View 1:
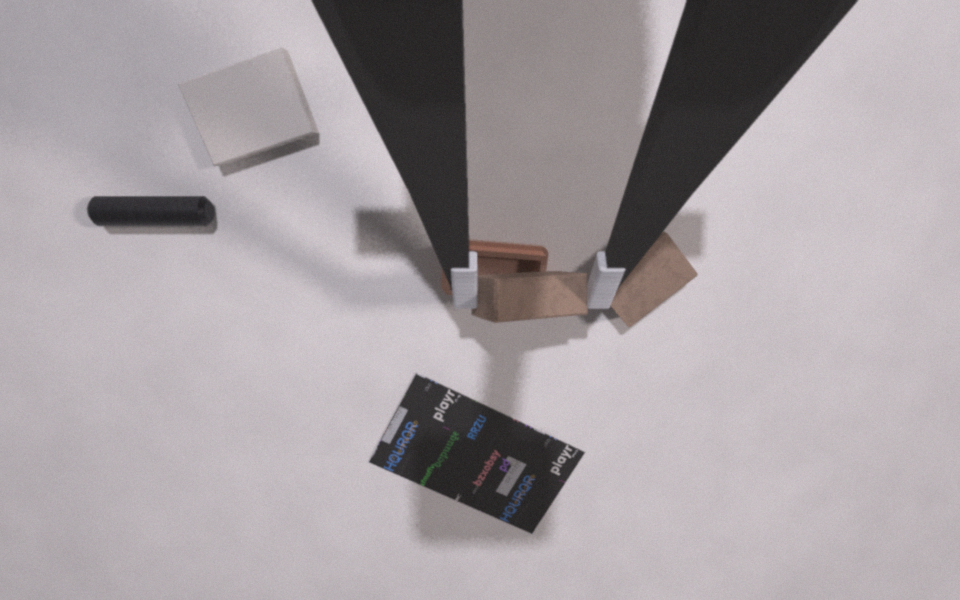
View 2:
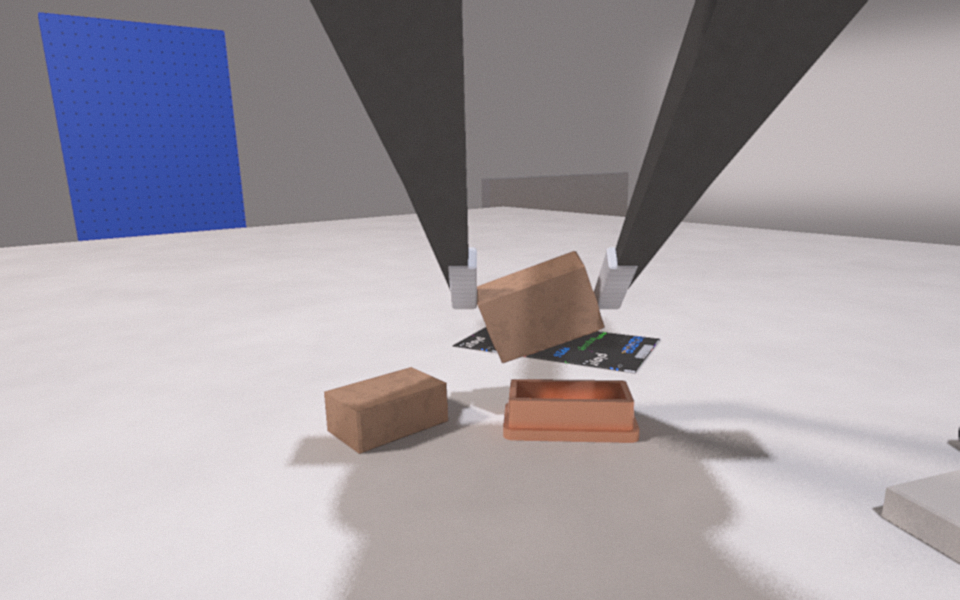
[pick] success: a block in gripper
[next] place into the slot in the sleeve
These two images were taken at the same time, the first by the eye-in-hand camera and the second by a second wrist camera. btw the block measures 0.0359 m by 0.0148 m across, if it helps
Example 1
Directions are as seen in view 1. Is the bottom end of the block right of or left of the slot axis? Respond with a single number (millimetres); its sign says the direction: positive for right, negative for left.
+6.3

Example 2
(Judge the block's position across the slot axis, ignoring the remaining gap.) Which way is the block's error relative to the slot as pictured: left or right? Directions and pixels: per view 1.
Right

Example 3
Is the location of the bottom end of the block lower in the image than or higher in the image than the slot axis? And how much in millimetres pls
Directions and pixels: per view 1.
lower, 2.3 mm

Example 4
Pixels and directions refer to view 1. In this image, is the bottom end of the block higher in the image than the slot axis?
no

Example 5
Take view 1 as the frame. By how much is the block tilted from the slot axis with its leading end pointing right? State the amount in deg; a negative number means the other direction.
-19.7

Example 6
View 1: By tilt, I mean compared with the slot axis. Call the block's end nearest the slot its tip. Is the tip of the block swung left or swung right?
It's swung left.

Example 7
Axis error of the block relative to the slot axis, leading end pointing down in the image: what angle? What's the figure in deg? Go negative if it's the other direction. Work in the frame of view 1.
+9.7

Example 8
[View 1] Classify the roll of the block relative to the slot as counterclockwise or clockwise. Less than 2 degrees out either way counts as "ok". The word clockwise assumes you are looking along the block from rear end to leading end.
counterclockwise

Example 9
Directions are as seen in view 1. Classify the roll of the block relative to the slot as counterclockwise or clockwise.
counterclockwise
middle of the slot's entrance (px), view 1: (495, 275)
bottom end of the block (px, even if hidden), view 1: (514, 292)
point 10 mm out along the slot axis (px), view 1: (496, 281)
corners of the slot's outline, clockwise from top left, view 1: (452, 253), (541, 260), (536, 296), (450, 289)
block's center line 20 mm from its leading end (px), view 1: (537, 296)
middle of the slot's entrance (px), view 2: (569, 389)
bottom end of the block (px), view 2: (550, 337)
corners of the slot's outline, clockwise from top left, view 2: (516, 381), (620, 382), (627, 399), (515, 398)
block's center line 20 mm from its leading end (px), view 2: (531, 286)
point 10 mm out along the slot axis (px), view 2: (569, 362)
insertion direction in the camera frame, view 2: [0.02, 0.97, 0.23]
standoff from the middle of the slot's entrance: 18.3 mm
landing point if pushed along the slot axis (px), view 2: (550, 387)
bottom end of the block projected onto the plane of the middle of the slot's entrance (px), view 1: (510, 280)
